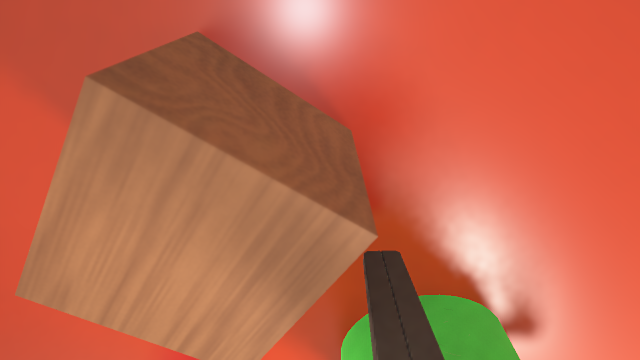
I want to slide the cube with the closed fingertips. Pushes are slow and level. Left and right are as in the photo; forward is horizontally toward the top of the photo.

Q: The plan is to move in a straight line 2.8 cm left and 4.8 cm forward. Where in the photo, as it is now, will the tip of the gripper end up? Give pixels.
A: [303, 137]

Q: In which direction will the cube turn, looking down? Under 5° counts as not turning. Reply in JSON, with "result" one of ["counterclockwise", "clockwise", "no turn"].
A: {"result": "counterclockwise"}
